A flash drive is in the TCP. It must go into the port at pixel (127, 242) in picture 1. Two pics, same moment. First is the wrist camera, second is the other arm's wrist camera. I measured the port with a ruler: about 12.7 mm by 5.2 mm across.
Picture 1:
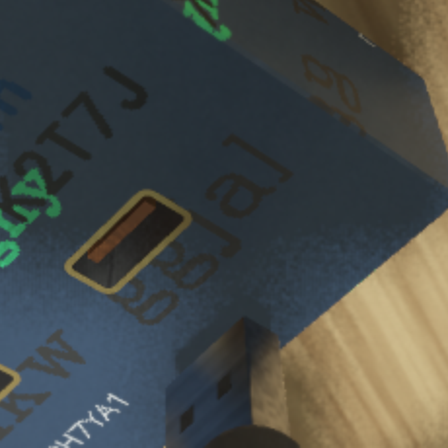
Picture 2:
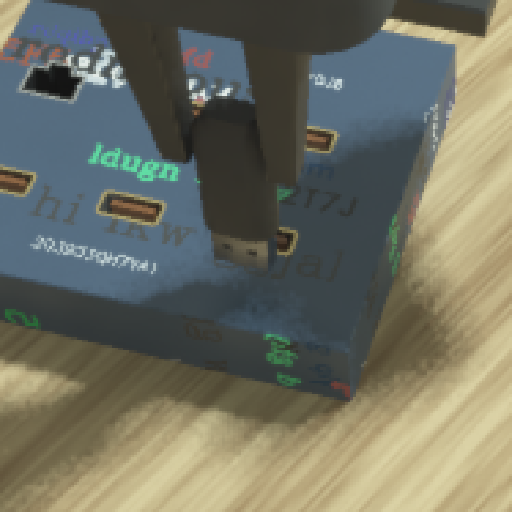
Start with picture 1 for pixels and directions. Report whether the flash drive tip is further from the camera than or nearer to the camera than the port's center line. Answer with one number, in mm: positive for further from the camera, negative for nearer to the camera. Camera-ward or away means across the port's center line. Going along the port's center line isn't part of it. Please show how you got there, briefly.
Picture 1: leading end at (221, 360), port at (127, 242)
Picture 2: leading end at (245, 257), port at (263, 237)
Let g be the gap along the axis, d the offset away from picture 1's camera, and s the offset to the right in picture 1
s ≈ 9.5 mm
In picture 1 it looks 10.2 mm out along the axis: 0.72 g + 0.7 d - 0.04 s = 10.2
In picture 2 it looks -4.1 mm across the axis (right is positive): -0.98 d + 0.22 s = -4.1
Solving: g = 8.6 mm, d = 6.3 mm
So: 6.3
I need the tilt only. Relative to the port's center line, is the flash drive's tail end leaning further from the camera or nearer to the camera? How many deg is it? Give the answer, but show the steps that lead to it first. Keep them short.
If it were straight, the flash drive would be seen about 51° from end-on
It's seen about 49° from end-on
Its tail end leans 51 - 49 = 2° nearer to the camera, so its leading end points further from the camera
So: Nearer, 2°
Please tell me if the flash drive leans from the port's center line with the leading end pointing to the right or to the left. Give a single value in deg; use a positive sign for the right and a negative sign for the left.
-1
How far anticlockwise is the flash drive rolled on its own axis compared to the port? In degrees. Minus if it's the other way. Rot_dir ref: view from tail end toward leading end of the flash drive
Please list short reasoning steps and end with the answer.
Across its leading end, its midline runs from (203, 350) to (239, 370)
Matched to the port, that would run from (203, 350) to (239, 370)
So it's rolled about 0°
So: 0
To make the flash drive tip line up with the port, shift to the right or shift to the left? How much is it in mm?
Left, 9.5 mm
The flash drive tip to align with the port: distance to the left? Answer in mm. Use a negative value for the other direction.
9.5
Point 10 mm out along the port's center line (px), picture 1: (121, 325)
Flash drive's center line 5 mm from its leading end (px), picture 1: (224, 406)
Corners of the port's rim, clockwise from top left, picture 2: (238, 221), (295, 233), (288, 253), (230, 240)
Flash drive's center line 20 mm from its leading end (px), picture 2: (239, 197)
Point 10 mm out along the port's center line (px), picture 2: (258, 208)
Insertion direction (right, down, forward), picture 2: [-0.03, 0.56, 0.83]
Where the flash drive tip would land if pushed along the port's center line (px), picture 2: (249, 281)
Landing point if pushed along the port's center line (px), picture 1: (219, 288)
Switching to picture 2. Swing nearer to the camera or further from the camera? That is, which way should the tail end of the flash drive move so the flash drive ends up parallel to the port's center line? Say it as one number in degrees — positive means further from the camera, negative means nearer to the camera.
1
